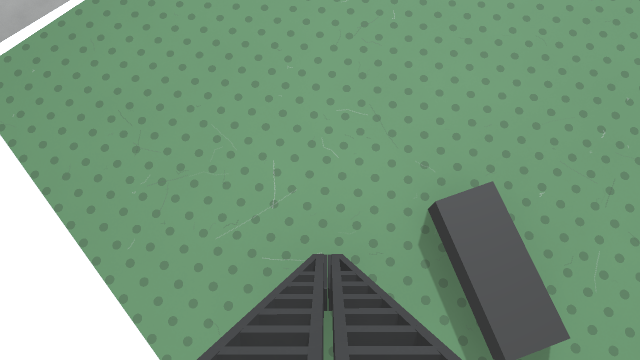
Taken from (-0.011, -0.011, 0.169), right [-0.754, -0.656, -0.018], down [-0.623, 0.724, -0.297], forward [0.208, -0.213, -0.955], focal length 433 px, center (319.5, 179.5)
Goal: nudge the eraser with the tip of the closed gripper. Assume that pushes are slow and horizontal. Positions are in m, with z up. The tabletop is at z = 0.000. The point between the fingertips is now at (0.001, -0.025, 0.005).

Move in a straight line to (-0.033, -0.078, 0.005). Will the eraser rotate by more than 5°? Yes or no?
Yes
